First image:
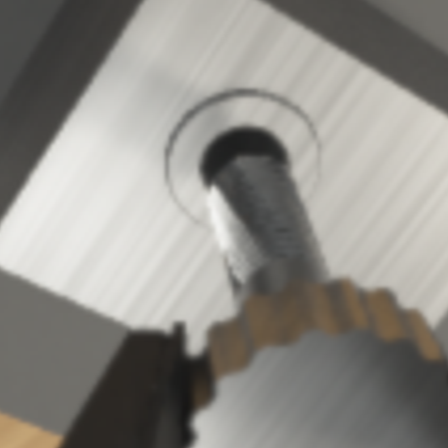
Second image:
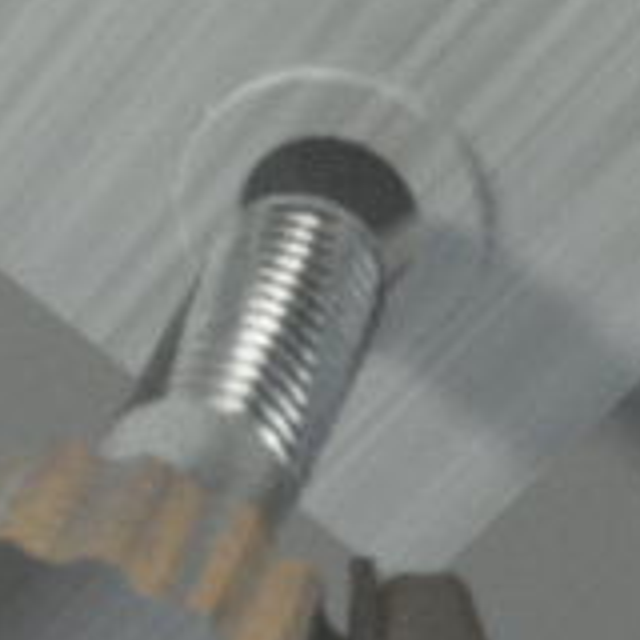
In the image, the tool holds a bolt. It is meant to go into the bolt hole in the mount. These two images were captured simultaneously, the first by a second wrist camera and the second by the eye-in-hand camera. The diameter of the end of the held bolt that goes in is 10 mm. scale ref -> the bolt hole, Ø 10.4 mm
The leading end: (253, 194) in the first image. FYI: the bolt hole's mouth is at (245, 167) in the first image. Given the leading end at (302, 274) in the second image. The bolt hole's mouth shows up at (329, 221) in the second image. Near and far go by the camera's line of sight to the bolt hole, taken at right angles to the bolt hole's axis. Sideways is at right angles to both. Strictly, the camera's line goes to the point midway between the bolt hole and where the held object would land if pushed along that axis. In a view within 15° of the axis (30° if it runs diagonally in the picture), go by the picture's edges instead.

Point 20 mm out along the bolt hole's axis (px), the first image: (272, 254)
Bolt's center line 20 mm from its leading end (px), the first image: (282, 288)
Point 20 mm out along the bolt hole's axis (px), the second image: (239, 397)
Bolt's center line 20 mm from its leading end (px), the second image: (205, 463)
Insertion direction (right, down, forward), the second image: [0.24, -0.55, 0.80]
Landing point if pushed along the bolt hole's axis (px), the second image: (329, 220)
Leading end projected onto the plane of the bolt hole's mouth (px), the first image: (245, 167)
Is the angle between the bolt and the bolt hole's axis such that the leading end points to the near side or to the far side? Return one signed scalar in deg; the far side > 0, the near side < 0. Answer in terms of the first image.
0
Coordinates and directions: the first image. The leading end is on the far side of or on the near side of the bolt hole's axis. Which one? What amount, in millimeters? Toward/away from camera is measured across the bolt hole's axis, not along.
0.0 mm
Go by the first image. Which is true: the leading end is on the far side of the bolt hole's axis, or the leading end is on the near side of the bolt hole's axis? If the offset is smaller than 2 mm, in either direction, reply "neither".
neither
